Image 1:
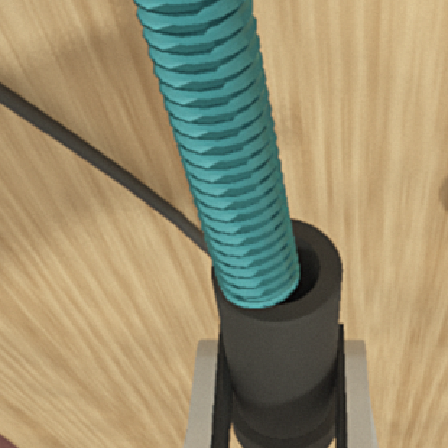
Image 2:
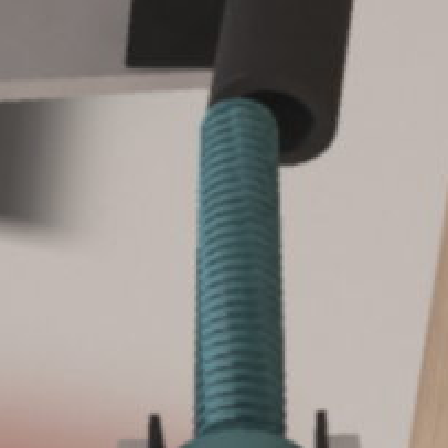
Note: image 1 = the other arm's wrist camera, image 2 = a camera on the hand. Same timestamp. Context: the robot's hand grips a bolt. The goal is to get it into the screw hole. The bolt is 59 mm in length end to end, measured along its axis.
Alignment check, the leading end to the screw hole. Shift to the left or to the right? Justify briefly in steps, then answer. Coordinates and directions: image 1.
Leading end at (259, 278), screw hole at (276, 267)
Gap along the axis ≈ 3.1 mm
Pushed straight in, it lands at (261, 292)
Its miss has a component of 17.5 px to the left
Scale that way ≈ 7.98 px/mm
Offset = 17.5 / 7.98 = 2.2 mm
=> Right
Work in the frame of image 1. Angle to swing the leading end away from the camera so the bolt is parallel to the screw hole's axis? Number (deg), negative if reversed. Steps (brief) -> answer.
Leading end at (259, 278)
30 mm back along its center line: (204, 47)
If it were straight, that would be at (240, 78)
The difference has a component of 37.0 px further from the camera
At about 8.28 px/mm, that's 37.0 / 8.28 = 4.5 mm
Its back end leans asin(4.5 / 30) = 9° that way, so its leading end points nearer to the camera
=> 9
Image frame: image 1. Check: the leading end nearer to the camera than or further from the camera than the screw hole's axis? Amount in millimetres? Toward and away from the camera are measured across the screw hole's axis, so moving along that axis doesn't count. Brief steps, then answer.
Image 1: leading end at (259, 278), screw hole at (276, 267)
Image 2: leading end at (238, 128), screw hole at (271, 123)
Let g be the gap along the axis, d the offset away from image 1's camera, and s the offset to the right in image 1
s ≈ -2.2 mm
In image 1 it looks -1.2 mm out along the axis: 0.57 g + 0.82 d + 0.02 s = -1.2
In image 2 it looks 1.3 mm out along the axis: 0.74 g - 0.15 d + 0.66 s = 1.3
Solving: g = 3.0 mm, d = -3.5 mm
=> Nearer, 3.5 mm
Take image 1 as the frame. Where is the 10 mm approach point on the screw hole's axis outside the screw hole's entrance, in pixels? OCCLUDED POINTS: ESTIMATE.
(273, 217)
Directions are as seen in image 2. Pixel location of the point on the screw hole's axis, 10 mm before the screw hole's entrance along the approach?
(261, 185)
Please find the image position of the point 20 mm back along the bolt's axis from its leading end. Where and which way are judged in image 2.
(239, 248)
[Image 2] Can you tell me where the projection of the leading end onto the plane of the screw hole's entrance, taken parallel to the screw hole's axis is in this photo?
(242, 110)
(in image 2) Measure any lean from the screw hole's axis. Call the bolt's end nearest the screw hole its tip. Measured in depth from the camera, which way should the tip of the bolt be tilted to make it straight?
Toward the camera
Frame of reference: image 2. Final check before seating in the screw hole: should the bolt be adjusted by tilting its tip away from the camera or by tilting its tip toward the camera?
It should be adjusted by tilting its tip 8° toward the camera.
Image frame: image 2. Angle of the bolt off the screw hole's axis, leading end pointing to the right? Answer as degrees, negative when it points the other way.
-7
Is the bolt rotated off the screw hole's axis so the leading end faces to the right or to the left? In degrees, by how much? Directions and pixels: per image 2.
Left, 7 degrees
